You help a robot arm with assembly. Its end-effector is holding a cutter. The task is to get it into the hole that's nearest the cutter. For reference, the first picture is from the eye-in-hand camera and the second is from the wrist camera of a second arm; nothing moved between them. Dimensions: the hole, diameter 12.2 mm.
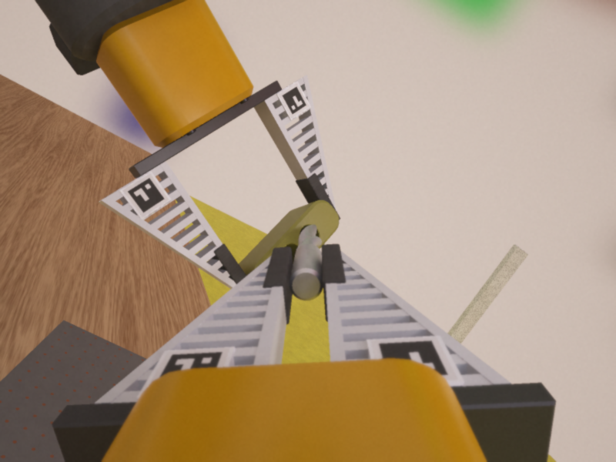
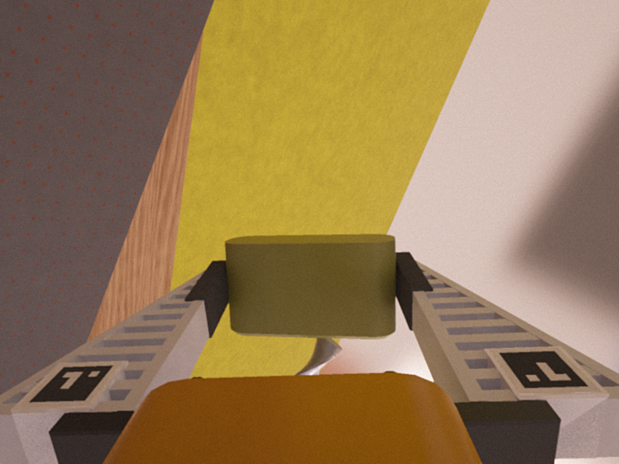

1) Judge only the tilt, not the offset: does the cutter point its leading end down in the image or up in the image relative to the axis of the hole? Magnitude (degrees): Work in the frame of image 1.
up, 12 degrees
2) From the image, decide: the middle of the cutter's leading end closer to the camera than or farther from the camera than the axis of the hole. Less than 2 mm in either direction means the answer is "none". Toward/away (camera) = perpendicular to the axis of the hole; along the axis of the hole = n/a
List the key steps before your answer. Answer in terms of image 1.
Image 1: leading end at [310, 234], hole at [309, 235]
Image 2: leading end at [330, 339], hole at [332, 328]
Let g be the gap along the axis, d the offset away from image 1's camera, and s the offset downward in image 1
s ≈ -0.6 mm
In image 1 it looks 0.6 mm out along the axis: 0.47 g + 0.88 d = 0.6
In image 2 it looks 4.2 mm out along the axis: 0.93 g - 0.16 d - 0.32 s = 4.2
Solving: g = 4.1 mm, d = -1.5 mm
Final answer: none
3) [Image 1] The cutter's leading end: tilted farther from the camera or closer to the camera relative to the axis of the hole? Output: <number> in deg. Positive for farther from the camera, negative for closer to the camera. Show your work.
Leading end at [310, 234]
50 mm back along its center line: [308, 258]
If it were straight, that would be at [362, 223]
The difference has a component of 50.0 px closer to the camera
At about 1.95 px/mm, that's 50.0 / 1.95 = 25.6 mm
Its tail end leans asin(25.6 / 50) = 31° that way, so its leading end points farther from the camera
Final answer: 31
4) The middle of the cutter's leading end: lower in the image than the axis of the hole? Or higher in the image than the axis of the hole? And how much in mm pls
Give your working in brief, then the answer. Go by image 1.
Leading end at [310, 234], hole at [309, 235]
Gap along the axis ≈ 4.0 mm
Pushed straight in, it lands at [307, 234]
Its miss has a component of 1.0 px up in the image
Scale that way ≈ 1.77 px/mm
Offset = 1.0 / 1.77 = 0.6 mm
Final answer: higher, 0.6 mm
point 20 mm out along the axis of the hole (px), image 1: [327, 231]
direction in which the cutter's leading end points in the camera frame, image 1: [0.03, -0.21, 0.98]
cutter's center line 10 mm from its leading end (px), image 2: [316, 361]
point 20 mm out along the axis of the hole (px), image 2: [334, 377]
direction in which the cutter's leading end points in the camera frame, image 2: [0.52, -0.85, -0.10]
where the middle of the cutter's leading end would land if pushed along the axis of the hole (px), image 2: [330, 330]
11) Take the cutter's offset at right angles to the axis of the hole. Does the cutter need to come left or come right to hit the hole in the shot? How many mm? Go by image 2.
Right, 1.0 mm
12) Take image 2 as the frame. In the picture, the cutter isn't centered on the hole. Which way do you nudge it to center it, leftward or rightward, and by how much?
Rightward, 1.0 mm
